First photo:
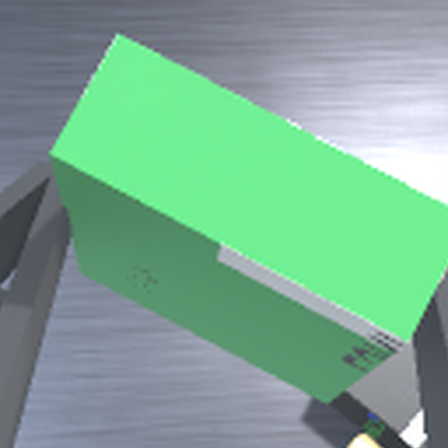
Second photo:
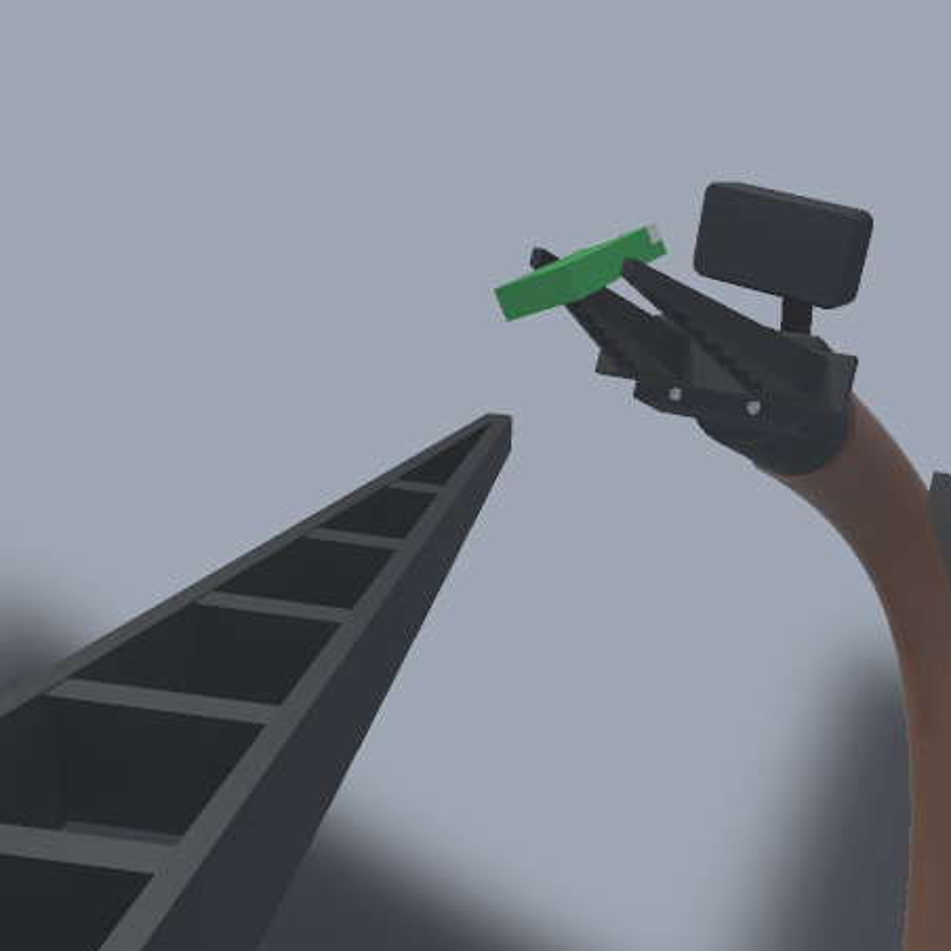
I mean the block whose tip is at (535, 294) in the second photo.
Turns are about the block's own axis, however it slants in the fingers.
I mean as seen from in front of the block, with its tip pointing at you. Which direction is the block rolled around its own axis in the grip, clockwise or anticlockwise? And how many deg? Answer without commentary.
20.6° anticlockwise
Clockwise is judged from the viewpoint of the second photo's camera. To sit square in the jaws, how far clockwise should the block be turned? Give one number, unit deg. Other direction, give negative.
20.6
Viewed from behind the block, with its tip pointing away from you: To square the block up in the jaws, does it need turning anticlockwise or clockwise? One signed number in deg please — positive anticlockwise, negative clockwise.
20.6
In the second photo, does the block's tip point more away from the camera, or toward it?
Toward
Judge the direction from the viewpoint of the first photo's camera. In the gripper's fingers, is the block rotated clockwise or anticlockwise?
Clockwise
